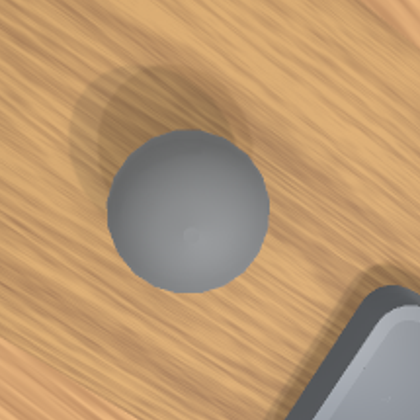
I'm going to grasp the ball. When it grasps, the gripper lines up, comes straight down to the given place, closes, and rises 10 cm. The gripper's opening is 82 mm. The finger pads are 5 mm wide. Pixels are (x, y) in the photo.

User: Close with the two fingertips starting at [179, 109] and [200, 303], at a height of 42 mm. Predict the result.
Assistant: It's held firmly, and lifts cleanly.
